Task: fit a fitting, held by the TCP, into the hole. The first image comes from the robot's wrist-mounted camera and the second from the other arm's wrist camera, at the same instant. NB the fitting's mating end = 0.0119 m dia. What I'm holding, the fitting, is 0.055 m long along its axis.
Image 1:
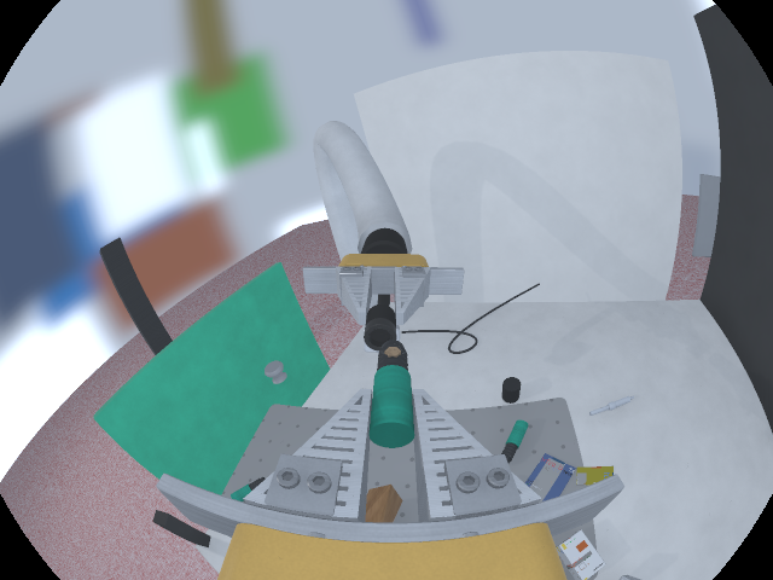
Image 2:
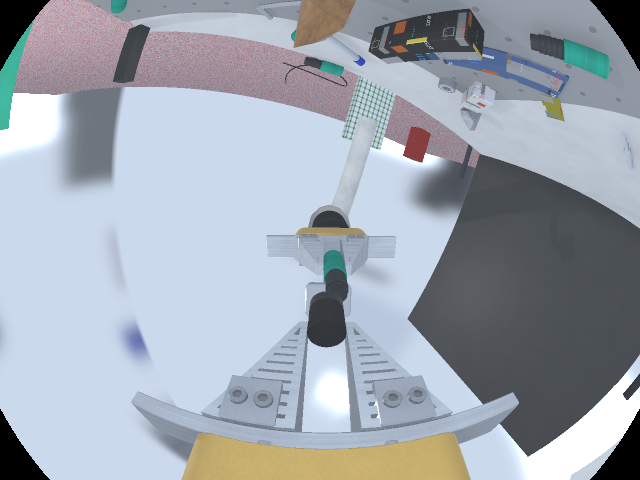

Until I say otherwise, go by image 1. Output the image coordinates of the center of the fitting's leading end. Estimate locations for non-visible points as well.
(392, 348)
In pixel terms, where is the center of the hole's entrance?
(380, 338)
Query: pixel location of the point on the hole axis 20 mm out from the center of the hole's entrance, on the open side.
(378, 361)
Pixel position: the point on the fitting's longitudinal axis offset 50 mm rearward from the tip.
(391, 426)
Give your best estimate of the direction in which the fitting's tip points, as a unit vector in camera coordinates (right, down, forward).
[0.03, -0.40, 0.92]
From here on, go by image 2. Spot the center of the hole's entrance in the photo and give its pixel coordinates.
(326, 304)
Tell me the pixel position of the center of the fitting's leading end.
(337, 295)
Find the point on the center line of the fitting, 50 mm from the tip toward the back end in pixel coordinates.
(333, 261)
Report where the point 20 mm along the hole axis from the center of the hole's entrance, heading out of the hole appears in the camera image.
(326, 286)
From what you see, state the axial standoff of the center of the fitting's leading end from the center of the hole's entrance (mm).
11.5 mm
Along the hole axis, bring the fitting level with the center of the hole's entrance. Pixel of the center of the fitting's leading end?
(338, 306)
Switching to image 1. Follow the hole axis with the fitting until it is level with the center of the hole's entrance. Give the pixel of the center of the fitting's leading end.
(392, 336)
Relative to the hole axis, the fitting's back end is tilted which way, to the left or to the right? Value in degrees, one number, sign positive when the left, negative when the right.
1
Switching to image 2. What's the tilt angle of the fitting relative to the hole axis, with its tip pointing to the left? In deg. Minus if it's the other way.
-1
